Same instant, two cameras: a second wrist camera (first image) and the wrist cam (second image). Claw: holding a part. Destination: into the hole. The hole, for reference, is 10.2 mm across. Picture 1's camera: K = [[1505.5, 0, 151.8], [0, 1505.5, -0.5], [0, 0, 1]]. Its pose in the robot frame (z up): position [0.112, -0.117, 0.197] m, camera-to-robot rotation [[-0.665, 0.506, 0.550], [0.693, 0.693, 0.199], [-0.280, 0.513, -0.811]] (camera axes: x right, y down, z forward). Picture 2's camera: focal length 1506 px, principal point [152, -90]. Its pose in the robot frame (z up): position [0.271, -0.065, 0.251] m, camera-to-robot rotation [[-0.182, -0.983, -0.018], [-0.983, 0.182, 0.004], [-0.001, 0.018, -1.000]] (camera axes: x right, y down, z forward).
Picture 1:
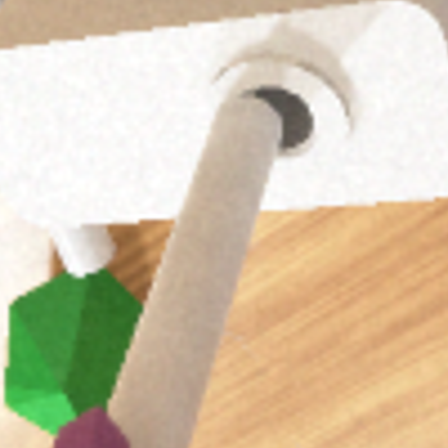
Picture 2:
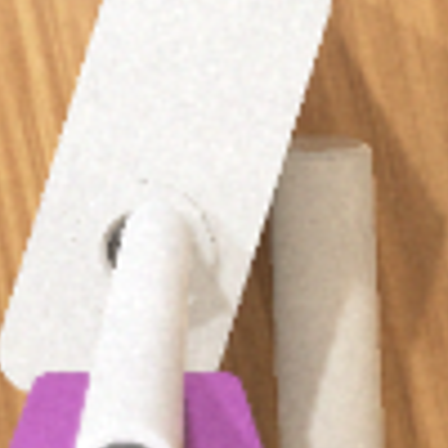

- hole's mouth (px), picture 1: [275, 122]
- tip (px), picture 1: [248, 124]
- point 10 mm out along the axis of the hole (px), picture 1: [258, 167]
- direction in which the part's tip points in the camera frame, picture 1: [0.25, -0.53, 0.81]
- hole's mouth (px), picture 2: [143, 252]
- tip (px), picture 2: [157, 235]
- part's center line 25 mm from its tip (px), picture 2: [150, 285]
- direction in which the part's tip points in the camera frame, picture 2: [0.04, -0.03, 1.00]
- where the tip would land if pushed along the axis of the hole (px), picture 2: [157, 233]
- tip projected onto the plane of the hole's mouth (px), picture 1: [250, 118]
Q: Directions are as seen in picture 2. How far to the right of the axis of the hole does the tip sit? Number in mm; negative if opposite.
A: 2
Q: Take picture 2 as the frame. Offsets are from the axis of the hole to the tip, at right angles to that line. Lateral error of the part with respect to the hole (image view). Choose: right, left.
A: Right
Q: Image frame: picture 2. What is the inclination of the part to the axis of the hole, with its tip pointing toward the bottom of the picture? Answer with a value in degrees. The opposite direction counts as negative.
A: -1
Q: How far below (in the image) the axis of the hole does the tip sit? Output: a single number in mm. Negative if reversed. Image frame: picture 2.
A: -3
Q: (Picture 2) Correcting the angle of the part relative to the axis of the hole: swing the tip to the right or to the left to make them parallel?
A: left
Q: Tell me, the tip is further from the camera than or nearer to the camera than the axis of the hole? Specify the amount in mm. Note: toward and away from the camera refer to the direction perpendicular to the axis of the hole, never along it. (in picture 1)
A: 1 mm further
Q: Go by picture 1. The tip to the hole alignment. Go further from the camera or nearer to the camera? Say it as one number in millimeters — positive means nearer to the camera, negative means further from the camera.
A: 1
